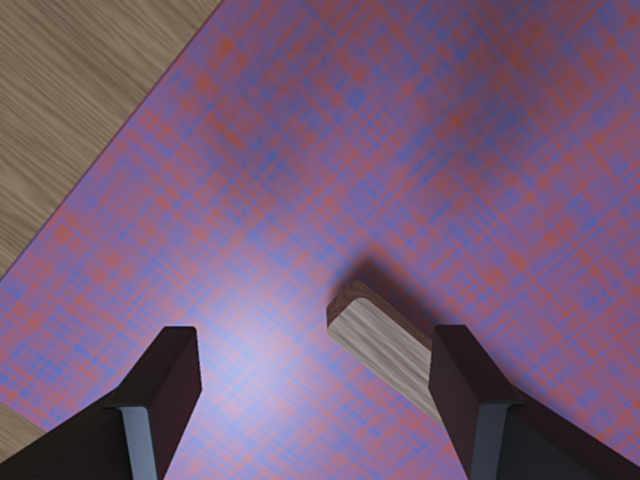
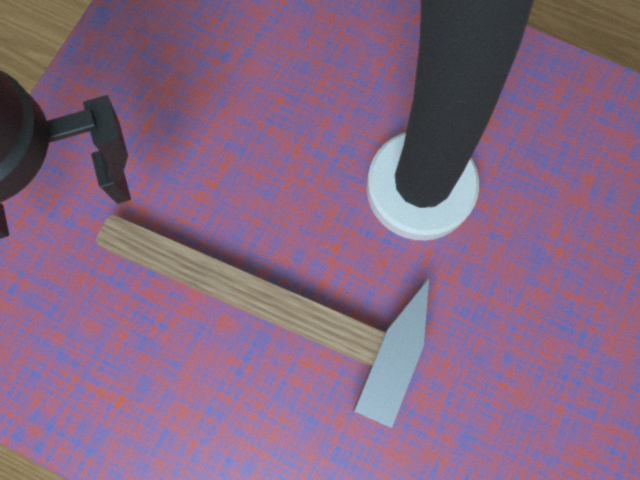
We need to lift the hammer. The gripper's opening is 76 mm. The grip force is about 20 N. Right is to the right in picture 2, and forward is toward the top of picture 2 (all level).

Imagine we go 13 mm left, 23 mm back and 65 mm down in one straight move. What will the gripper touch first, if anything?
The hammer
